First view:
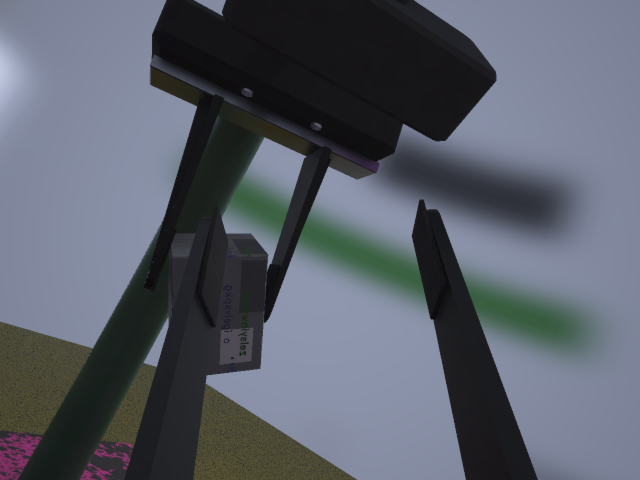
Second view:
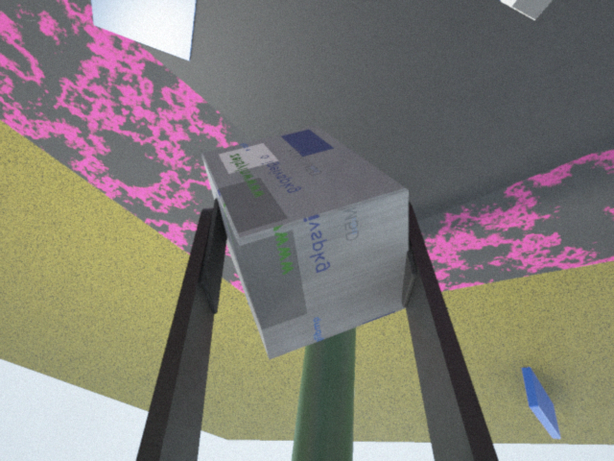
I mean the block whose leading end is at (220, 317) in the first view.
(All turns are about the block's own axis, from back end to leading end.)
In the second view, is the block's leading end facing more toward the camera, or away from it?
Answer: Toward
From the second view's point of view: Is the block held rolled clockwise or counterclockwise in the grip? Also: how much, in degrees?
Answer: 19° counterclockwise
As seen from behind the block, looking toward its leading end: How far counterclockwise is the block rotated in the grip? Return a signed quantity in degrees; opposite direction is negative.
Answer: -19
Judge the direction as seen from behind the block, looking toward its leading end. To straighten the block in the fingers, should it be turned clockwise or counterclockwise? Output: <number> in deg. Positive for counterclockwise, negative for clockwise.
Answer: 19
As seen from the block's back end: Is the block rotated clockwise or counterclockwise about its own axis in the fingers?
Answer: Clockwise
